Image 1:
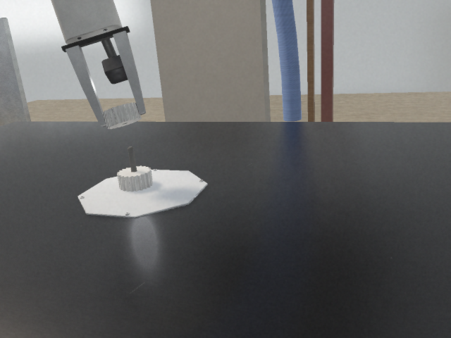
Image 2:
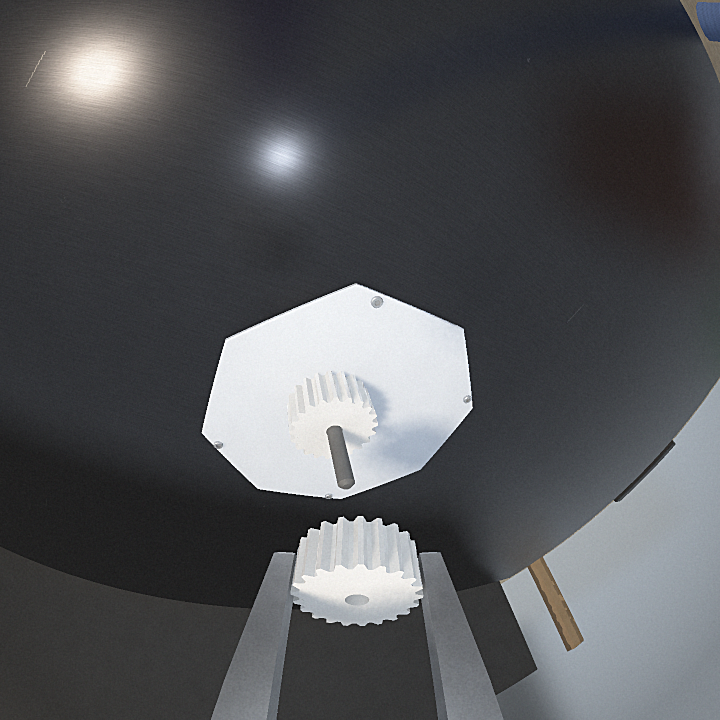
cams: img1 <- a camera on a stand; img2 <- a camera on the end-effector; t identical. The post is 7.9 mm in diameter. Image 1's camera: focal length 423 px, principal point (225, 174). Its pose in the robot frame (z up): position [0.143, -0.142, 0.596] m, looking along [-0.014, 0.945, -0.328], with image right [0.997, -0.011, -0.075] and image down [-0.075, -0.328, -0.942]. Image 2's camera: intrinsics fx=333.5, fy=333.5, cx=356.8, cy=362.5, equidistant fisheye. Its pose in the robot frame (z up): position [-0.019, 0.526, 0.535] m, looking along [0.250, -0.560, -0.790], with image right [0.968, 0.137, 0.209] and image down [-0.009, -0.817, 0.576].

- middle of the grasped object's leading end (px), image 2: (357, 554)
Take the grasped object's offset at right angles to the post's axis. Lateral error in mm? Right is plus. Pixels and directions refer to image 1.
-2.5 mm
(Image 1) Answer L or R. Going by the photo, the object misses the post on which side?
L
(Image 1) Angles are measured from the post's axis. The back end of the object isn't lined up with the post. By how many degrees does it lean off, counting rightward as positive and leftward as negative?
-10°
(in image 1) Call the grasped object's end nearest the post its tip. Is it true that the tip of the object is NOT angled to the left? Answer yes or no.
yes
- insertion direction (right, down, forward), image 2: [-0.21, -0.58, 0.79]
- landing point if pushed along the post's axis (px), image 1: (128, 147)
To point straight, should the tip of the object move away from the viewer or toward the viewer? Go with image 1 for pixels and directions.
away
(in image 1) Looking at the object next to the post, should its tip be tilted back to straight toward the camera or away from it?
Its tip should be tilted back away from the camera.
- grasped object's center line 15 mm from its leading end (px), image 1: (120, 112)
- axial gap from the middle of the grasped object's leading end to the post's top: 3.21 cm
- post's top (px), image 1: (130, 147)
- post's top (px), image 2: (347, 486)
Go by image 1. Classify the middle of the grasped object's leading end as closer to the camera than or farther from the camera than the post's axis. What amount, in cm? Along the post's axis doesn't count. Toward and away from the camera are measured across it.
0.09 cm closer
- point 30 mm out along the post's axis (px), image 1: (126, 124)
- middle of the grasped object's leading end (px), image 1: (124, 123)
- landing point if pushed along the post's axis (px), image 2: (341, 489)
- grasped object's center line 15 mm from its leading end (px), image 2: (357, 586)
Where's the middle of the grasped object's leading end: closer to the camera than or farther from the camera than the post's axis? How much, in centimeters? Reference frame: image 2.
0.09 cm farther
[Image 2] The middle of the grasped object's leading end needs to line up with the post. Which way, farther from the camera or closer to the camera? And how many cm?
0.09 cm closer
